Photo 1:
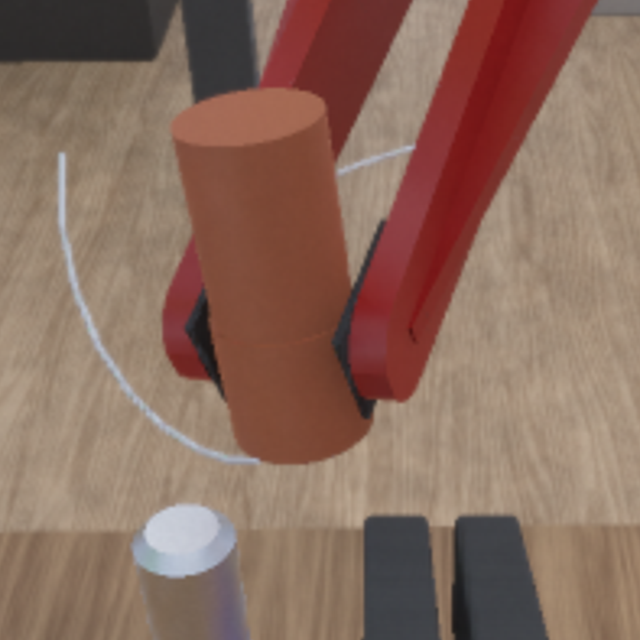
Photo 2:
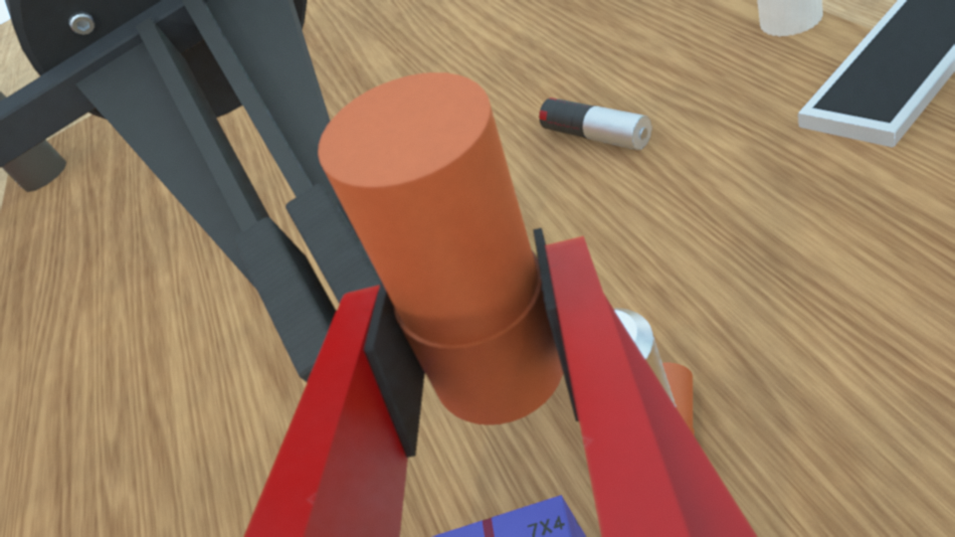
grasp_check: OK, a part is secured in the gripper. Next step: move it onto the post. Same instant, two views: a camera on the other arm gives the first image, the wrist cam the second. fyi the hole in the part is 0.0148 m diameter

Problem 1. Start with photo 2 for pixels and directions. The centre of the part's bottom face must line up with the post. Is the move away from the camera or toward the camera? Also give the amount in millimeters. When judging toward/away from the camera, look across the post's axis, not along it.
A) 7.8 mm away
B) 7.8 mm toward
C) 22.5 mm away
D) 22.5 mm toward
A
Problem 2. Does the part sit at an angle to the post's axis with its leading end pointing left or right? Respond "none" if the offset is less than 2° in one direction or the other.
Left
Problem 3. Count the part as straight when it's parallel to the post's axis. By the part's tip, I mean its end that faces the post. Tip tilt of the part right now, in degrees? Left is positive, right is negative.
+6°
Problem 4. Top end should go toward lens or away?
away
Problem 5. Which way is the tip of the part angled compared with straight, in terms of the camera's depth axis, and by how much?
Away from the camera, 4°
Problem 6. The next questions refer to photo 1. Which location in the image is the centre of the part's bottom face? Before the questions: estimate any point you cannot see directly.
(304, 425)
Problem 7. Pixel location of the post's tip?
(182, 528)
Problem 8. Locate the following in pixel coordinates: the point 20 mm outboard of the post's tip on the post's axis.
(159, 408)
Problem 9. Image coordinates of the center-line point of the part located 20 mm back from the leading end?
(278, 285)
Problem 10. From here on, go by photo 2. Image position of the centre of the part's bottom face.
(498, 366)
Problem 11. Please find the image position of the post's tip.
(605, 334)
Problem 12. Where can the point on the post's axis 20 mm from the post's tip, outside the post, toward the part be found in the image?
(570, 245)
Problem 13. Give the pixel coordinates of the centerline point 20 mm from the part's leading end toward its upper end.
(459, 268)
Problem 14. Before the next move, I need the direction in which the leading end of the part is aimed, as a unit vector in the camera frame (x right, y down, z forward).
[0.24, 0.66, 0.71]
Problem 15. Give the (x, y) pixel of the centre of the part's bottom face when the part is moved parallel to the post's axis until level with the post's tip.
(527, 417)
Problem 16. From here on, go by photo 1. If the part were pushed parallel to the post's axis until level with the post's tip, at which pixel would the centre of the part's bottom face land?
(311, 499)
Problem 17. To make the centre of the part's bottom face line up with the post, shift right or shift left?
Left
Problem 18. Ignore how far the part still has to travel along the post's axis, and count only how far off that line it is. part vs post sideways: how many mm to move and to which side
17.4 mm, left
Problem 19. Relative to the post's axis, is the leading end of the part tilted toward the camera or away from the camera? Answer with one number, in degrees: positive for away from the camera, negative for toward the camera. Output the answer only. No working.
-5
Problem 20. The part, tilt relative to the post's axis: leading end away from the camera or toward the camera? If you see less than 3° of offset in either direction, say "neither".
Toward
